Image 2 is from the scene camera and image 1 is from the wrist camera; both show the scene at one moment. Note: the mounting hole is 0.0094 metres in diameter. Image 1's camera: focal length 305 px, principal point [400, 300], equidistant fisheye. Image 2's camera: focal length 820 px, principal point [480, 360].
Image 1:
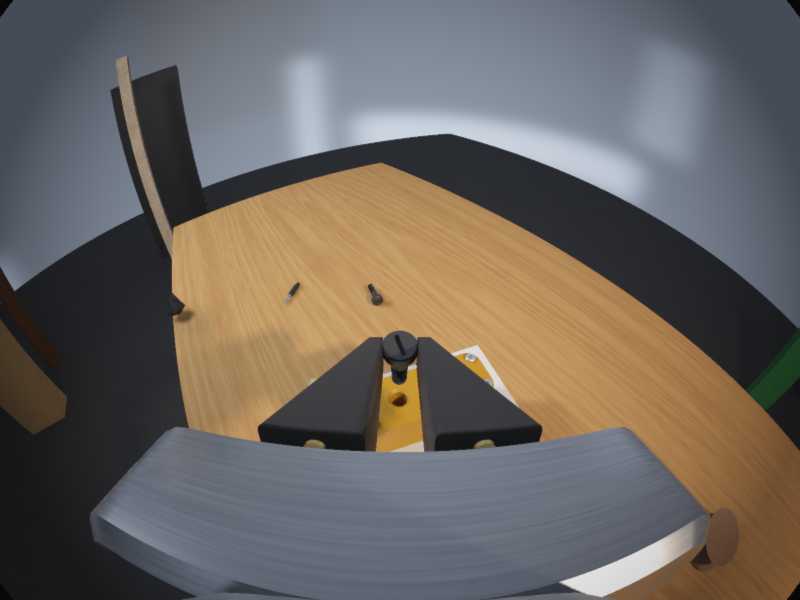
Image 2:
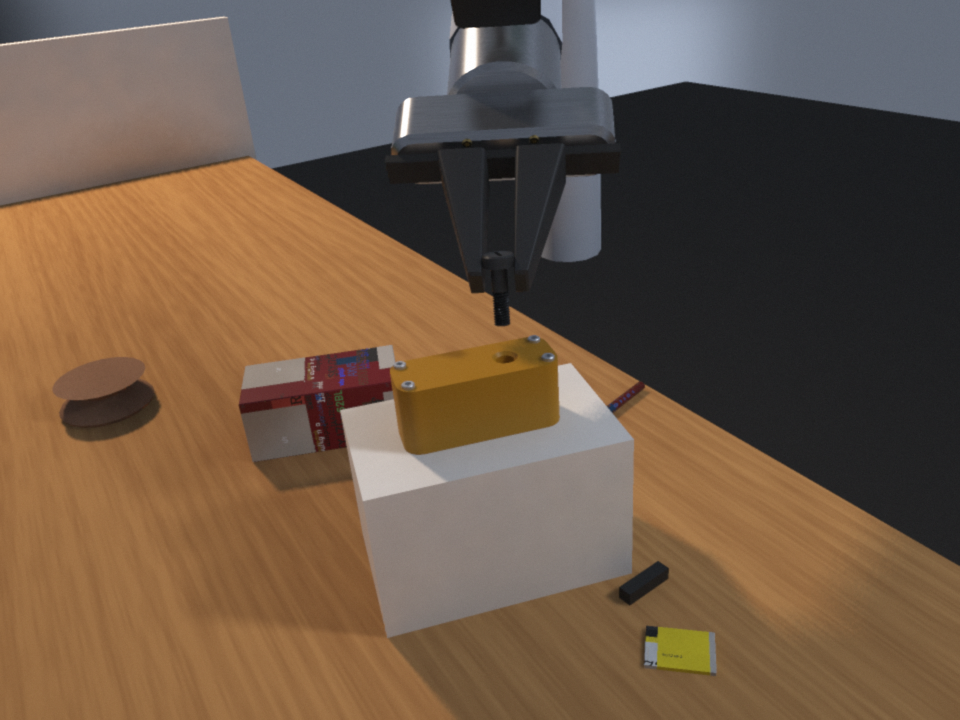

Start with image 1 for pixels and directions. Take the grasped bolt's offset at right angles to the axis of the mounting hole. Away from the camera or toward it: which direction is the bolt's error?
Away from the camera.
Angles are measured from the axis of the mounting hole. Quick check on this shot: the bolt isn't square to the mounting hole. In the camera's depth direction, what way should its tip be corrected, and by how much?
Toward the camera, 10°
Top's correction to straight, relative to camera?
10° away from the camera.
